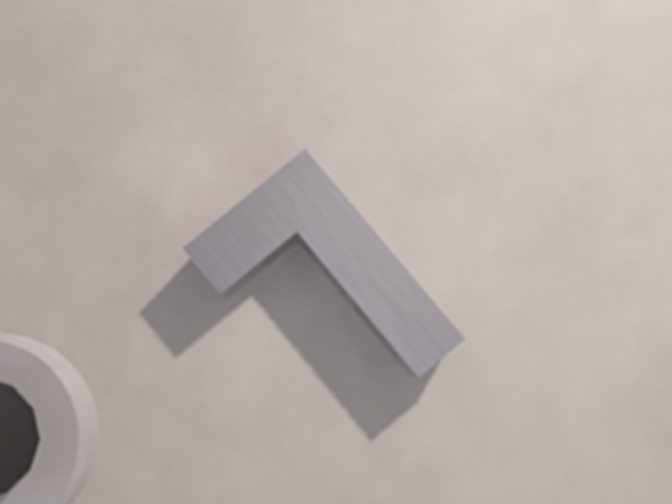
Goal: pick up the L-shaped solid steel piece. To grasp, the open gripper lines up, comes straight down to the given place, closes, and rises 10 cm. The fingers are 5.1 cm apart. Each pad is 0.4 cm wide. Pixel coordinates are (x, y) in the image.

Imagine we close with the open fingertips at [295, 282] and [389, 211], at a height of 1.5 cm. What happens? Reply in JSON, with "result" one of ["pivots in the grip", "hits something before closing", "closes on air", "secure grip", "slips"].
{"result": "secure grip"}
